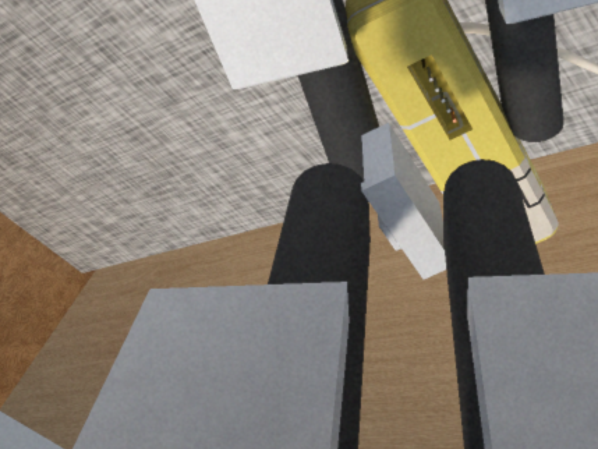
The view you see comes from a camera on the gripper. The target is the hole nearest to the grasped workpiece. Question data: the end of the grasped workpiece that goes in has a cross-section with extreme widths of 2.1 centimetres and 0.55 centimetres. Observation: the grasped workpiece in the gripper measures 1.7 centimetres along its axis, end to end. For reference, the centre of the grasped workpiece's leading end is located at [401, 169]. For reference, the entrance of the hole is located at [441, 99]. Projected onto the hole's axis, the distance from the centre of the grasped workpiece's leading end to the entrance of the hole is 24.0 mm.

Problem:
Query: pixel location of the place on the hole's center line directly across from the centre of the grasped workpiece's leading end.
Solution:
[456, 163]
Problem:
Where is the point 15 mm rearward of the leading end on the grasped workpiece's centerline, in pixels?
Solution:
[408, 220]
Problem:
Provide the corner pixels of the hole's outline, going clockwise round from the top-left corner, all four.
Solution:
[406, 66], [431, 54], [473, 129], [449, 140]
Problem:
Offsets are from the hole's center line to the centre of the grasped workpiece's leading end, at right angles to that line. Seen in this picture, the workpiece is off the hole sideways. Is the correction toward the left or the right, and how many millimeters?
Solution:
Toward the right, 10.3 mm
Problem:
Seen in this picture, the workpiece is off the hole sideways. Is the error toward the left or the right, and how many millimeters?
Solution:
Toward the left, 10.3 mm
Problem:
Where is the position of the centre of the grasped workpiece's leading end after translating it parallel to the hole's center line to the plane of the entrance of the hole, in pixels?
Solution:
[393, 104]
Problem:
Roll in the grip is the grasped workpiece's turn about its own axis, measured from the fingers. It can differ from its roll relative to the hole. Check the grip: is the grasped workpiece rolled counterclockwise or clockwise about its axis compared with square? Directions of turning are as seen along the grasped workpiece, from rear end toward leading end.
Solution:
counterclockwise
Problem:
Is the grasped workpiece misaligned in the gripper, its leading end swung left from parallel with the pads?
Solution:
yes
